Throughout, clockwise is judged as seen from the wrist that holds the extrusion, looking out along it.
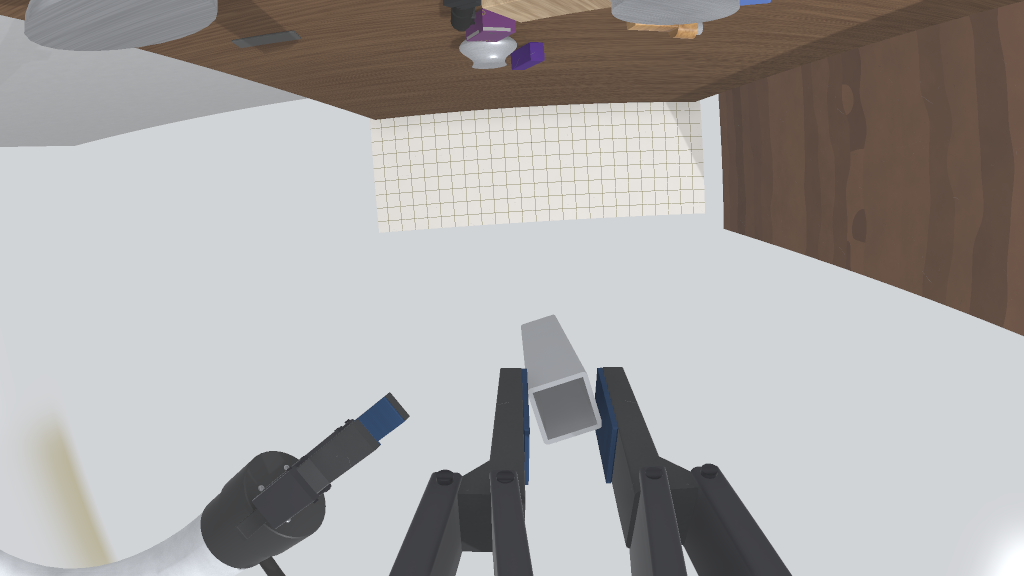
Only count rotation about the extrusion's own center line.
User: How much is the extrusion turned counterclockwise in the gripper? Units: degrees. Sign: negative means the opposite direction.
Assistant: +18

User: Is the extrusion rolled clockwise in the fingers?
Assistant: no
